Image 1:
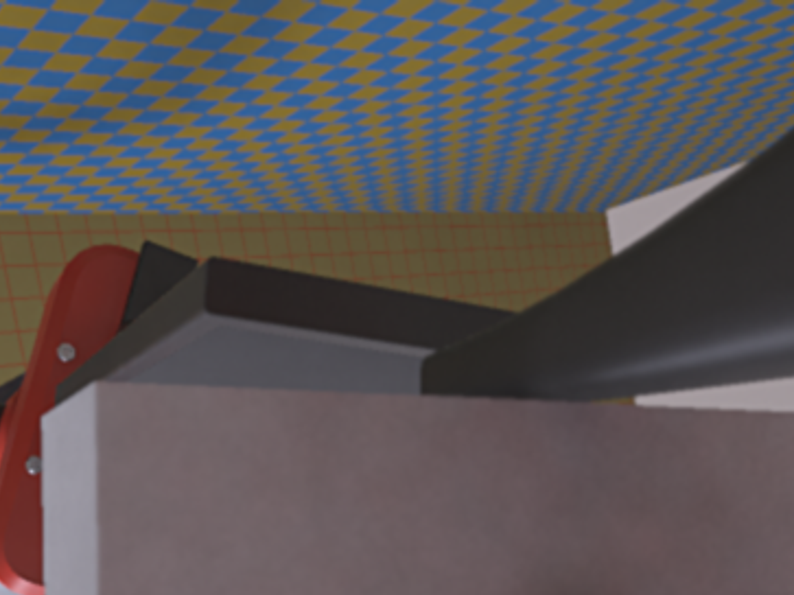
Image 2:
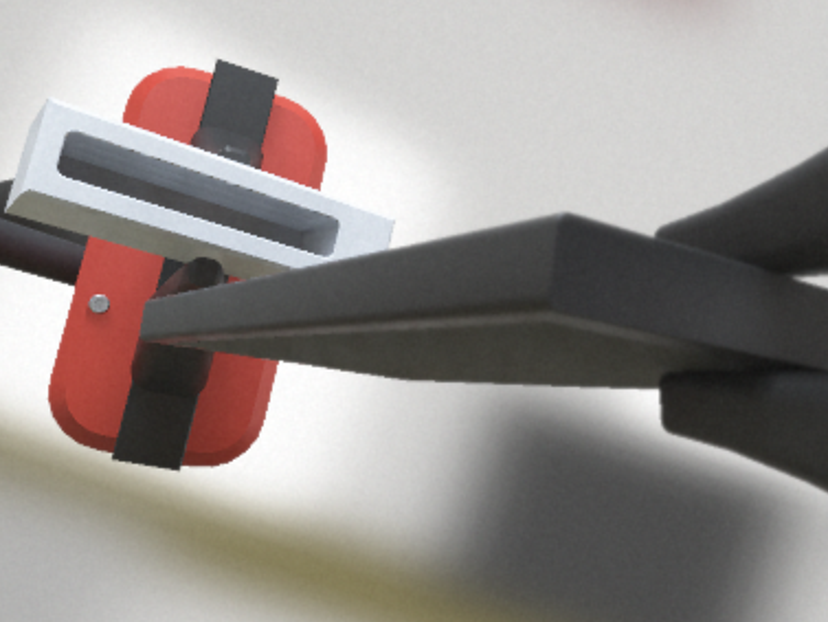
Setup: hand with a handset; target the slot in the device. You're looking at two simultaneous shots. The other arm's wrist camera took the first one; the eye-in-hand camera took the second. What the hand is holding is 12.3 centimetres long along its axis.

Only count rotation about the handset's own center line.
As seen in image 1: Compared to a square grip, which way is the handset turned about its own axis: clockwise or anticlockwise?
anticlockwise

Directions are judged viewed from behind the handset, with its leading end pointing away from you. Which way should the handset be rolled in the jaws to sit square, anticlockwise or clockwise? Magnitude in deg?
anticlockwise, 11 deg

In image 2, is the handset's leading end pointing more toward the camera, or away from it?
away

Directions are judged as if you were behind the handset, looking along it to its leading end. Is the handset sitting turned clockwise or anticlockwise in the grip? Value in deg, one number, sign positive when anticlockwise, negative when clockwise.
-11

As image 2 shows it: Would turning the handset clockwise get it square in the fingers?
no
